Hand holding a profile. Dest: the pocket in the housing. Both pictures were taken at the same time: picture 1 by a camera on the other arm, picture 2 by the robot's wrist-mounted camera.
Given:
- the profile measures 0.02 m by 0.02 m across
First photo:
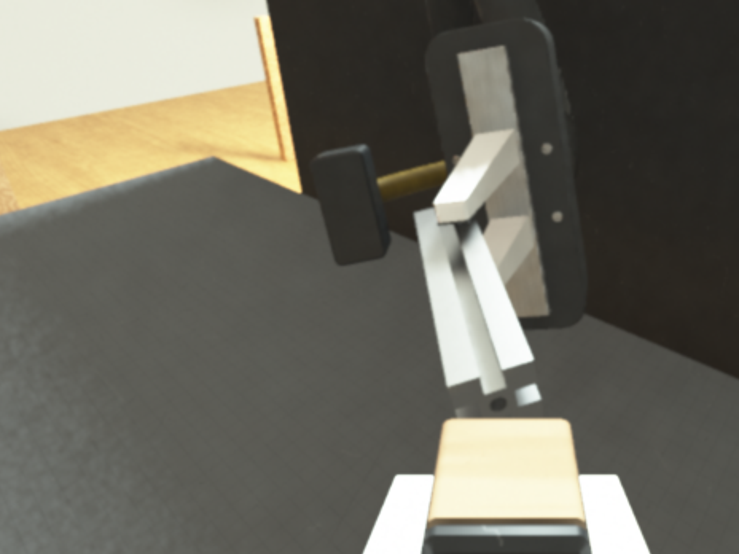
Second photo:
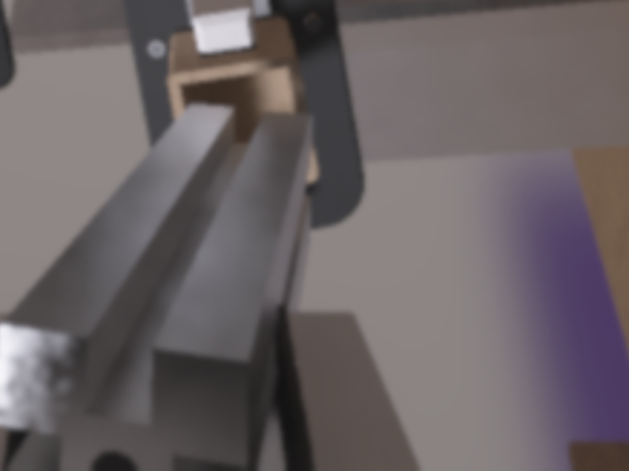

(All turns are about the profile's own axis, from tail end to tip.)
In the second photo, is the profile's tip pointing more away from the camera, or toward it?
Away

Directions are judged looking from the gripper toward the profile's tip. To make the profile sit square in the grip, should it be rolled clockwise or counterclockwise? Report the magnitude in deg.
3° counterclockwise

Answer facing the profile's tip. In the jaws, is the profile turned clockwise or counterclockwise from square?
Counterclockwise
